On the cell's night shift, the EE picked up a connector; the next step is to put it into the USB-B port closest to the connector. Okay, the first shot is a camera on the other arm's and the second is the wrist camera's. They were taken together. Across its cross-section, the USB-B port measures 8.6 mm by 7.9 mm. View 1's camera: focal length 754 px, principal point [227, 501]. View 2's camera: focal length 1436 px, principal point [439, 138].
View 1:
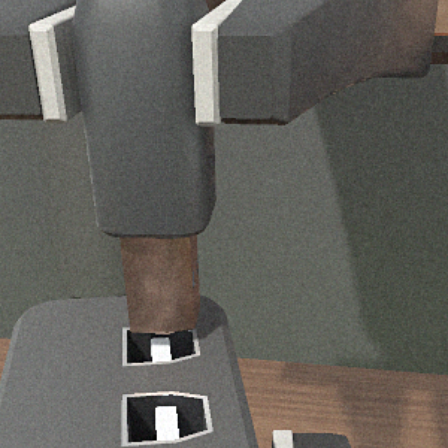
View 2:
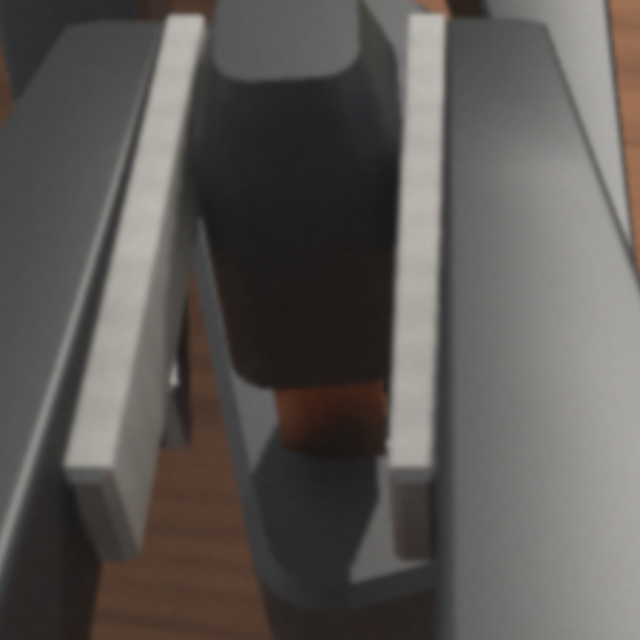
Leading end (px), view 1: [167, 318]
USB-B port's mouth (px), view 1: [160, 344]
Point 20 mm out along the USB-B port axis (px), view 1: [147, 164]
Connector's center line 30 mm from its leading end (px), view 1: [143, 22]
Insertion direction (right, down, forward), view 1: [0.01, 0.78, 0.63]
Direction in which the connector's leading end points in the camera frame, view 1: [0.02, 0.77, 0.64]
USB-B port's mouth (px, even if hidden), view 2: [343, 400]
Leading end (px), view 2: [334, 414]
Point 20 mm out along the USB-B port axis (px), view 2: [319, 218]
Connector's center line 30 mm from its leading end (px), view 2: [296, 106]
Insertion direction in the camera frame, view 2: [0.03, 0.71, 0.71]
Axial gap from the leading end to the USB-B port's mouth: 2.0 mm
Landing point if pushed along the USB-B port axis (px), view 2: [336, 430]
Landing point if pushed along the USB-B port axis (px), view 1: [168, 334]
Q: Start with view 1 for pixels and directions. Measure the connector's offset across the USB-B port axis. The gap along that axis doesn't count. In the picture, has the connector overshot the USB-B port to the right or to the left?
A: It has overshot to the right.
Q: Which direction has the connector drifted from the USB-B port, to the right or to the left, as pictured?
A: It has drifted to the right.
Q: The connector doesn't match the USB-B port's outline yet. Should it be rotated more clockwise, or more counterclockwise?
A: It should be rotated more counterclockwise.
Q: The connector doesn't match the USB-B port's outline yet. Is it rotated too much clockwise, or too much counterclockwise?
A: It's rotated too much clockwise.
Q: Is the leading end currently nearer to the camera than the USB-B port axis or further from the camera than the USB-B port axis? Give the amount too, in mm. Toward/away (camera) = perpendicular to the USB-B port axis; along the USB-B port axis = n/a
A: Further, 2.4 mm
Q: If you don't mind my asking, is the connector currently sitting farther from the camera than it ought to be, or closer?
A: farther
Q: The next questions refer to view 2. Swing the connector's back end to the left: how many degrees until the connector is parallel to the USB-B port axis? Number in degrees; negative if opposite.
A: 1
